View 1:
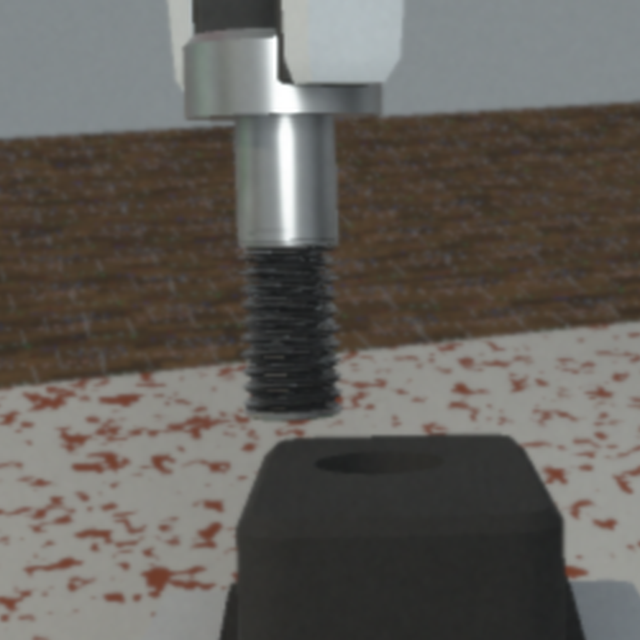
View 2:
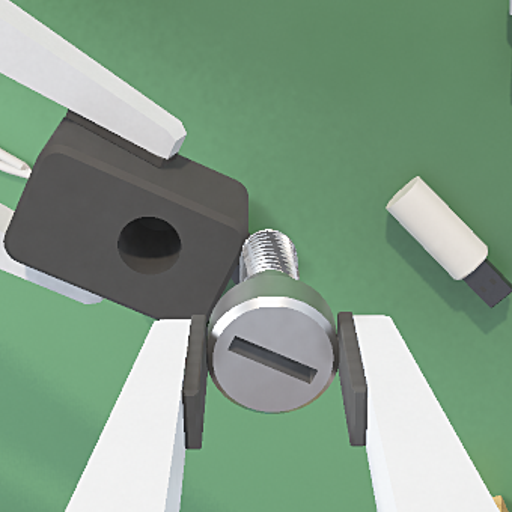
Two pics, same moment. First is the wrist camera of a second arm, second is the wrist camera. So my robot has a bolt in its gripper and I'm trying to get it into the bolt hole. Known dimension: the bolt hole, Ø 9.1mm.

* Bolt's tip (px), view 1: [293, 414]
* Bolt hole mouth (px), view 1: [379, 462]
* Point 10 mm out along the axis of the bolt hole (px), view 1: [376, 317]
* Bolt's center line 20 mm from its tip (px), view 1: [285, 157]
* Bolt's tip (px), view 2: [268, 253]
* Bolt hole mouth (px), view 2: [149, 245]
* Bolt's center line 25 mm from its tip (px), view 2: [272, 341]
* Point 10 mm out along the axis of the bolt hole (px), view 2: [141, 276]
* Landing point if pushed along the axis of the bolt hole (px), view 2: [268, 250]
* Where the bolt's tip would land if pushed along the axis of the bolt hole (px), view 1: [293, 430]
